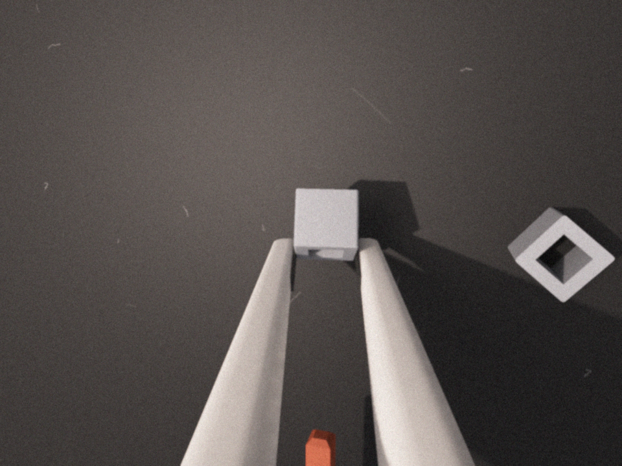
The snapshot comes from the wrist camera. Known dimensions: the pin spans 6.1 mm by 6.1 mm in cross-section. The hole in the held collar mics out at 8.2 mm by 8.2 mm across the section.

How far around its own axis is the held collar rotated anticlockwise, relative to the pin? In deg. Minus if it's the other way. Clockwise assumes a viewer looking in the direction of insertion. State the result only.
+14.0
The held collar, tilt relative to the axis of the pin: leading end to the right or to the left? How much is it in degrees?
1.0° left
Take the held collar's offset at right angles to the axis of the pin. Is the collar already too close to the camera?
No
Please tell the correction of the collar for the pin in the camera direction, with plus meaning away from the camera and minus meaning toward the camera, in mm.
-3.4 mm
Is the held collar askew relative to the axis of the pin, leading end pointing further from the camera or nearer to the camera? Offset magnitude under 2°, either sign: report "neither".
Nearer
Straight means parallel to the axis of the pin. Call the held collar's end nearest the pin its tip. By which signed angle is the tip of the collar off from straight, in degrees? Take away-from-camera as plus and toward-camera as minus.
-27.1°
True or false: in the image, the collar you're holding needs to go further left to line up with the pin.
True
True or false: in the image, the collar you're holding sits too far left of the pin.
False
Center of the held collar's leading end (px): [325, 253]
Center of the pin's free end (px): [321, 434]
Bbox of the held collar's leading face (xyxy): [293, 245, 358, 260]
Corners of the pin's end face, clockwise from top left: [316, 429], [329, 431], [326, 440], [312, 437]
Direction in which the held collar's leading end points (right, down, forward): [-0.03, 0.96, -0.26]
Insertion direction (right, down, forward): [0.00, 0.98, 0.20]
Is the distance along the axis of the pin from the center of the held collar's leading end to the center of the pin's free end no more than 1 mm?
No
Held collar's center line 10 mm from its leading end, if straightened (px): [325, 212]
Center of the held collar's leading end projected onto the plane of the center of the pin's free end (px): [324, 426]
